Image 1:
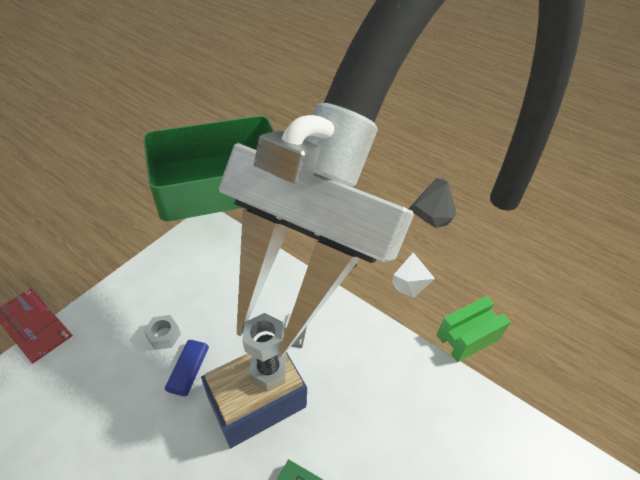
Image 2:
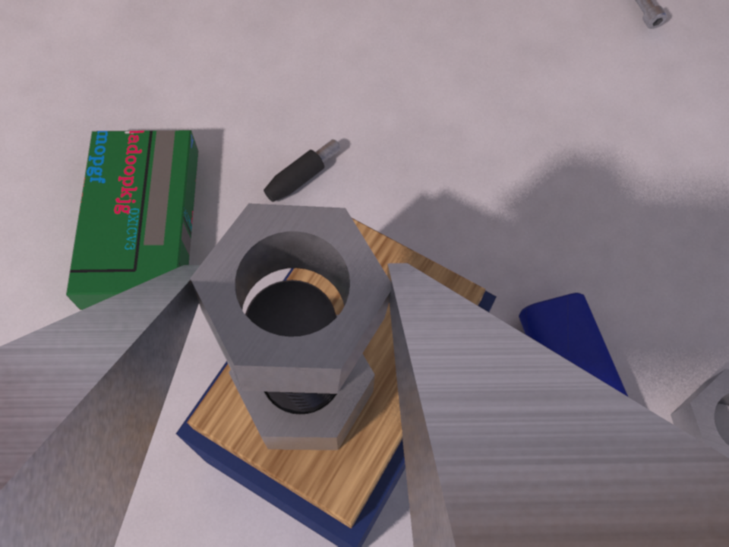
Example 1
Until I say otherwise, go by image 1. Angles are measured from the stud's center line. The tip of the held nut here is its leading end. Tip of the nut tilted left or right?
Right
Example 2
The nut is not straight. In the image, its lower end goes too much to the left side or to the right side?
right
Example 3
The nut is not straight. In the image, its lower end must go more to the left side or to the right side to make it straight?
left
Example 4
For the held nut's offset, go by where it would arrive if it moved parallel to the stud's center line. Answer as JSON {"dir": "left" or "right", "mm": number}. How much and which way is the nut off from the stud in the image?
{"dir": "left", "mm": 1}
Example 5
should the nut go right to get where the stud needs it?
yes
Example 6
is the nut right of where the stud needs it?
no
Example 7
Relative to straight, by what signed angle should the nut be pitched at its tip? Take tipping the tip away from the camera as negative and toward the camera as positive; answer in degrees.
-2.1°
